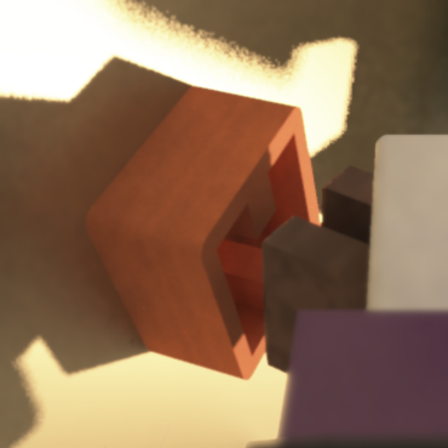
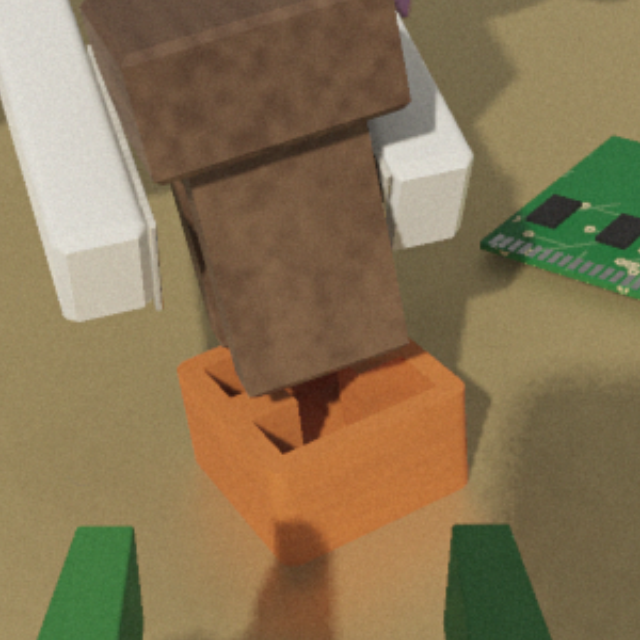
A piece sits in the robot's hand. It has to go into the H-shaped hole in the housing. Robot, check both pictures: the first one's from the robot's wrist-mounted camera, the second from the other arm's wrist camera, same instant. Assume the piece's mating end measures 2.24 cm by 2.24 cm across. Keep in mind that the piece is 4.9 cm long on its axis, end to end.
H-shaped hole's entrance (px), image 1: x=272, y=247
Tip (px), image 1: x=302, y=262
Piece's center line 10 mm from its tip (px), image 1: x=361, y=286
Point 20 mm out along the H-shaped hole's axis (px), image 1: x=398, y=279
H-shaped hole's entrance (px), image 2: x=316, y=377
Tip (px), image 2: x=307, y=341
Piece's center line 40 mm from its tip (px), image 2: x=239, y=60
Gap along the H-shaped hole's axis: 5.4 mm
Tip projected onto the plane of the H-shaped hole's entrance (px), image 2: x=311, y=373
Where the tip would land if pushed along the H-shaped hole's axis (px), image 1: x=269, y=254
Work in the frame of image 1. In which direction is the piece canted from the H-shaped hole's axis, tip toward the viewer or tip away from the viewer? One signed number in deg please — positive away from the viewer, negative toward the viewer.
3
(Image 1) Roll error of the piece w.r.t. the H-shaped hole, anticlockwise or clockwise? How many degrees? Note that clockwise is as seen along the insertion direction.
Clockwise, 12 degrees
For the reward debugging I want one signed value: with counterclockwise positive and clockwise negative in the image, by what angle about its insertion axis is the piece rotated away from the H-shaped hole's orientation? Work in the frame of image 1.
-12°
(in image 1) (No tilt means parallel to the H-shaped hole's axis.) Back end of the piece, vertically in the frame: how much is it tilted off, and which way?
7°, down
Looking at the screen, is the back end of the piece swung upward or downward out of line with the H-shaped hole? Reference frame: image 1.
downward
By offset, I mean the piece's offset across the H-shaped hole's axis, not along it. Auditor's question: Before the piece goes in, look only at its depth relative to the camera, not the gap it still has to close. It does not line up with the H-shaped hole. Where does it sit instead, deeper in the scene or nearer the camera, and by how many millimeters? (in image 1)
Nearer the camera, 0.7 mm
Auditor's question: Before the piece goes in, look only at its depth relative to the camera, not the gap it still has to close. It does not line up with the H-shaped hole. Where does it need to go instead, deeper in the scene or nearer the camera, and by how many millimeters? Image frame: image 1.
Deeper in the scene, 0.7 mm
